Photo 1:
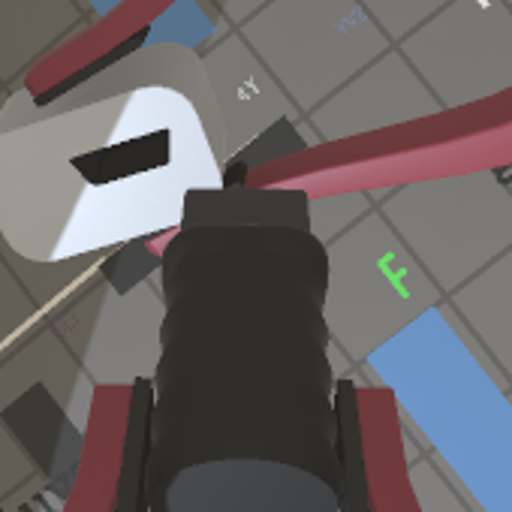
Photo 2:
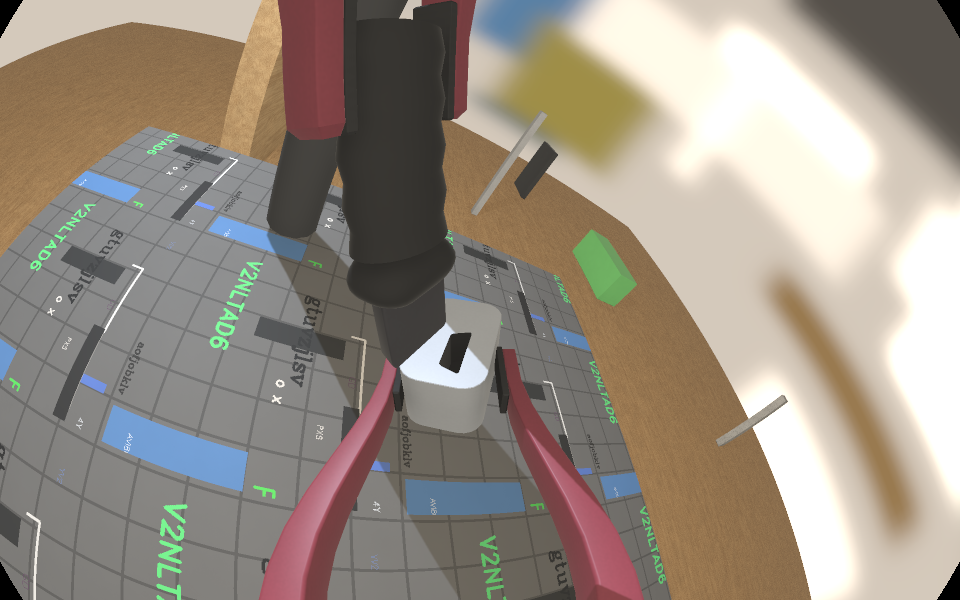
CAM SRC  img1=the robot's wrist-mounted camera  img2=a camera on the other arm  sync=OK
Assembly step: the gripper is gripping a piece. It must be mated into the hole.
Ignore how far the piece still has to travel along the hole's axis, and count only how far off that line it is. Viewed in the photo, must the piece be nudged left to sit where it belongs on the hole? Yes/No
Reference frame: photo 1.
Yes
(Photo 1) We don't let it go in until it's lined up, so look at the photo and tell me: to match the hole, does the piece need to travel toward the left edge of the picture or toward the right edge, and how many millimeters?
Toward the left edge, 22.4 mm
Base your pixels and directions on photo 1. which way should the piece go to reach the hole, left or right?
left
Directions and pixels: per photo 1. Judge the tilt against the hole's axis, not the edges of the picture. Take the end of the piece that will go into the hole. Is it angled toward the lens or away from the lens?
Toward the lens
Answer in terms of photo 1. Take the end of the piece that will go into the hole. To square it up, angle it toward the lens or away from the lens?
Away from the lens
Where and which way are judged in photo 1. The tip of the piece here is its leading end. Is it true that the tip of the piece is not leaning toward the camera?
No
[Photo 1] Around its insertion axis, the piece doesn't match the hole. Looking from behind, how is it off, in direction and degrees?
Clockwise by 19°
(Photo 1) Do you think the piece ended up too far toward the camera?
Yes
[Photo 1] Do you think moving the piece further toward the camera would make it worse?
Yes
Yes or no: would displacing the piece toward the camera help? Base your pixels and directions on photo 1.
No
